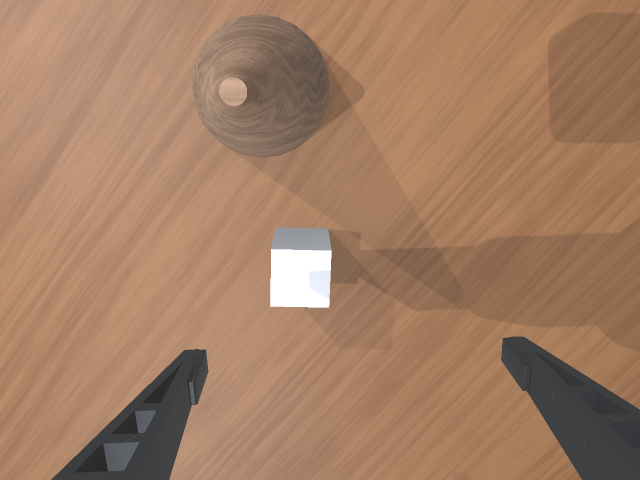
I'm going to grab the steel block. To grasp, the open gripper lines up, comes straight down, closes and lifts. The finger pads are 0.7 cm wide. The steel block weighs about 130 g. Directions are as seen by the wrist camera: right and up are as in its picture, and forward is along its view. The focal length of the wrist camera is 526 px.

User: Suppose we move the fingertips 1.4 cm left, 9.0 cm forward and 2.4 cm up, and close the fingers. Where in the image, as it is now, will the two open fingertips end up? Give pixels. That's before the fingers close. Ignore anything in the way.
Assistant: (219, 255) and (395, 249)

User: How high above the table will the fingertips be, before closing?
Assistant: 0.8 cm

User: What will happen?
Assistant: It's held firmly, and lifts cleanly.
